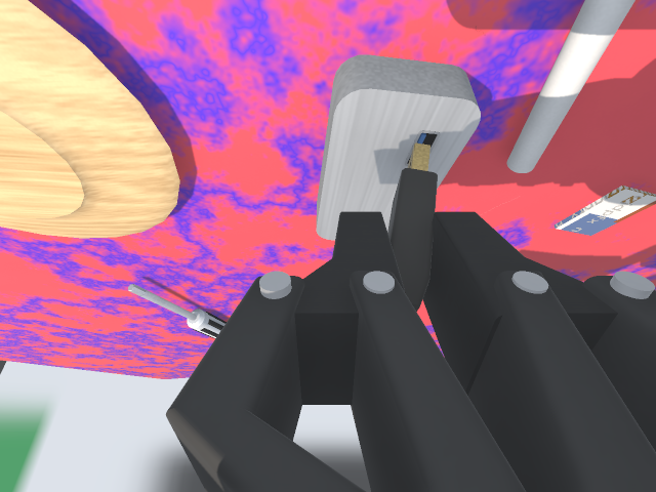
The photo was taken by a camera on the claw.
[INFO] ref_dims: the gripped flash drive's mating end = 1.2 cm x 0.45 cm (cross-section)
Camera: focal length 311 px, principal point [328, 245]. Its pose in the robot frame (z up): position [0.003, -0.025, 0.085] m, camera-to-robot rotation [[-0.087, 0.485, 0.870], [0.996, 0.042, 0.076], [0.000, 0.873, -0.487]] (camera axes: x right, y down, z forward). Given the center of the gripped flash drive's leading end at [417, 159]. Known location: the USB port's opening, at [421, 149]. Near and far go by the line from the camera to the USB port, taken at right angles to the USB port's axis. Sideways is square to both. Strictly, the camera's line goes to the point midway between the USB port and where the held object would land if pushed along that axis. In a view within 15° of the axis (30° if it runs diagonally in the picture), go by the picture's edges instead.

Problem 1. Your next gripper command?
Swing the gripped flash drive's back end 12° to the right and 7° away from the viewer, pivoting on its leading end. Twist it 7° clockwise, as seen from its back end. Shift the gripped flash drive 1.6 mm to the right and 1.7 mm toward the viewer. Then slide it straight in.
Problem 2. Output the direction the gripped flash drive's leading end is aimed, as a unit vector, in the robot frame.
[0.01, 0.23, -0.97]
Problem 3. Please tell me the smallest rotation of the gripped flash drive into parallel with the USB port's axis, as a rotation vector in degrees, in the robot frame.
[-14, 1, 0]
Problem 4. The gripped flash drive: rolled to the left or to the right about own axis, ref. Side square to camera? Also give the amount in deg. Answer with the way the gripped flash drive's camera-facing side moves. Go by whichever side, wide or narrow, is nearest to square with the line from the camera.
right, 9°
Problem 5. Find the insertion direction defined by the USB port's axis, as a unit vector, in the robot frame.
[0.00, 0.00, -1.00]
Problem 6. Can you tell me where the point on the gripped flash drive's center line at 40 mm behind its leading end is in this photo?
[402, 276]
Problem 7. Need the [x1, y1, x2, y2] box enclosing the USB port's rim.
[406, 132, 437, 165]
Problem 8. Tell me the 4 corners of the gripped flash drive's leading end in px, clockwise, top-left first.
[414, 142], [430, 144], [420, 174], [405, 172]
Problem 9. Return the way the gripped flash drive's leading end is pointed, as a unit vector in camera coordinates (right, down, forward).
[0.23, -0.83, 0.50]
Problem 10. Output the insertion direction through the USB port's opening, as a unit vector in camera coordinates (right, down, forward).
[0.00, -0.87, 0.49]
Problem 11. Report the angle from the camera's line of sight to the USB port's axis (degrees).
46°
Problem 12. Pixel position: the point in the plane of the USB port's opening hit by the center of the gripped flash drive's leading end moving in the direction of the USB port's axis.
[416, 155]
